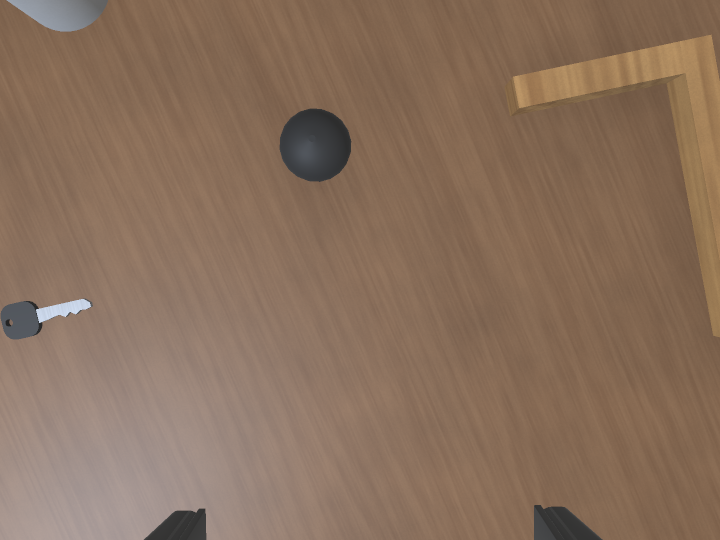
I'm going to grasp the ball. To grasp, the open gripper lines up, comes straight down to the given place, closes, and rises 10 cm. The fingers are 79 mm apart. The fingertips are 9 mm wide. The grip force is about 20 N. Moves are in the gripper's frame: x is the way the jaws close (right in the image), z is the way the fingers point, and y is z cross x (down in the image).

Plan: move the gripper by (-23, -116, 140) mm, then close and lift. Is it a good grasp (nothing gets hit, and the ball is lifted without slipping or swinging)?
Yes

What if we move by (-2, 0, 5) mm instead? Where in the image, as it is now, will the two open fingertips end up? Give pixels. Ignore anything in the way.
(204, 516) and (519, 512)

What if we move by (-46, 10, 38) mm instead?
(95, 498) and (347, 495)

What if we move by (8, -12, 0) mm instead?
(237, 476) and (565, 473)

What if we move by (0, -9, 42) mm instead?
(244, 431) and (492, 428)
